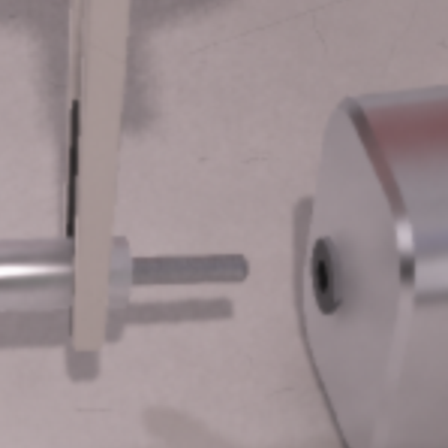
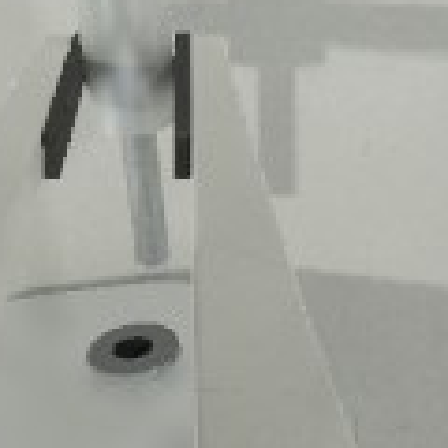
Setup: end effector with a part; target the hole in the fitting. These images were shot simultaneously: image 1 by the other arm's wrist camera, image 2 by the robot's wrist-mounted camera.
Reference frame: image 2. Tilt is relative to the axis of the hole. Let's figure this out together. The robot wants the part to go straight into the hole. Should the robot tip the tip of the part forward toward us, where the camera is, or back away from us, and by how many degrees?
Forward toward us, 6 degrees.
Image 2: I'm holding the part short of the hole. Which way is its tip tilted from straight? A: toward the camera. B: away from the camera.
B
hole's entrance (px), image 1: x=322, y=276
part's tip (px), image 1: x=245, y=268
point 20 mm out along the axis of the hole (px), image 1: x=187, y=293
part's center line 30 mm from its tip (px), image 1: x=42, y=274
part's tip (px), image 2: x=153, y=259
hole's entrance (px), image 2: x=133, y=348
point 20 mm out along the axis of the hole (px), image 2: x=109, y=185
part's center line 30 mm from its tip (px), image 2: x=123, y=14
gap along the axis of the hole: 10.5 mm
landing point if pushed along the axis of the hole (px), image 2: x=165, y=344
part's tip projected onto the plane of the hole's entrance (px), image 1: x=315, y=259
